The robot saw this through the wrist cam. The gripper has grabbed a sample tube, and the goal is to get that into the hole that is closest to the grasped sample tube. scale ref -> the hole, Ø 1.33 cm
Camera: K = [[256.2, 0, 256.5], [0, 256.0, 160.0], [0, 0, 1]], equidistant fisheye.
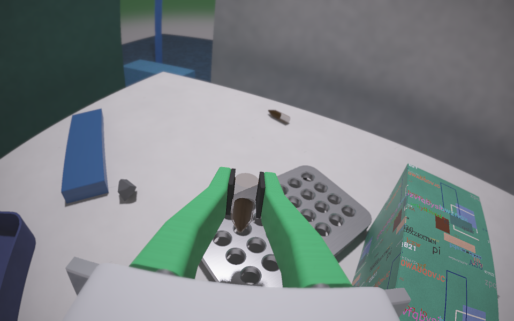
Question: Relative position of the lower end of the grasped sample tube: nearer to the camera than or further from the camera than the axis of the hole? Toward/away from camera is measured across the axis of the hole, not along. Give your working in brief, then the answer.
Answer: Tip at [239, 230], hole at [235, 256]
Gap along the axis ≈ 37.5 mm
Pushed straight in, it lands at [236, 261]
Its miss has a component of 5.1 px nearer to the camera
Scale that way ≈ 1.18 px/mm
Offset = 5.1 / 1.18 = 4.3 mm
Answer: nearer
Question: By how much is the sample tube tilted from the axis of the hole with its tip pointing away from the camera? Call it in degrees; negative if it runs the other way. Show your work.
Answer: If it were straight, the sample tube would be seen about 37° from end-on
It's seen about 42° from end-on
Its tail end leans 42 - 37 = 5° further from the camera, so its tip points nearer to the camera
Answer: -5
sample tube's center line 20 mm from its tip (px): [243, 206]
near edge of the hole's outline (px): [235, 263]
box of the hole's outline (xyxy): [226, 248, 245, 263]
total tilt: 6 degrees
